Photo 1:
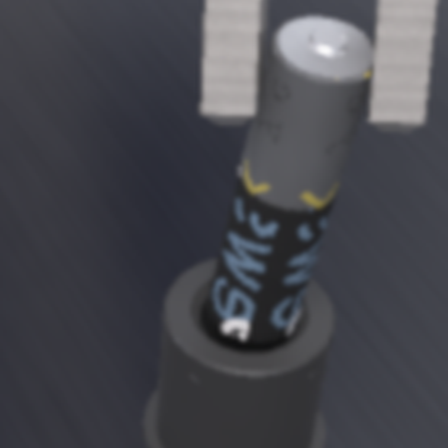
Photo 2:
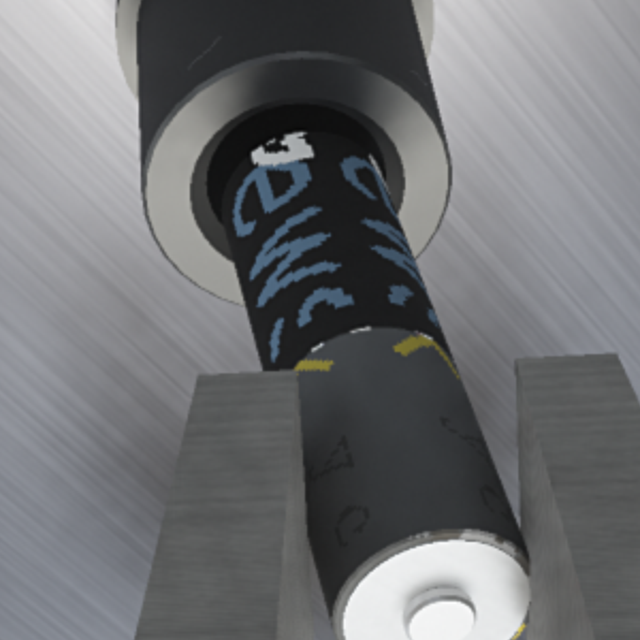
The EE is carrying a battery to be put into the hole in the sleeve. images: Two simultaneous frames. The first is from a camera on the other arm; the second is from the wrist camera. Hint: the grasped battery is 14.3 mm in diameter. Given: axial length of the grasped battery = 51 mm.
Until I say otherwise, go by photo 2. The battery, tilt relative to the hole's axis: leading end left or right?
left
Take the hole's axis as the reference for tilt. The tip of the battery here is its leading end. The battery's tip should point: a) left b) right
b
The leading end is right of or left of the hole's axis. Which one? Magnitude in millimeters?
right, 0.3 mm
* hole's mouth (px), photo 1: (249,311)
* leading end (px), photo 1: (251,310)
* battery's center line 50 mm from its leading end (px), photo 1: (326,47)
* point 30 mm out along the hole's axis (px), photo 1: (269,161)
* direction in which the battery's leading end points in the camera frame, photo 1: [-0.12, 0.62, 0.77]
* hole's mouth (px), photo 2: (297,190)
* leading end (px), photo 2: (302,200)
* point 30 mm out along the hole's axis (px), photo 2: (328,414)
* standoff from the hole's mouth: 0.8 mm
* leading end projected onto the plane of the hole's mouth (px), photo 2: (301,195)
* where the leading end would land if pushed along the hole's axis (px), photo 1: (251,313)
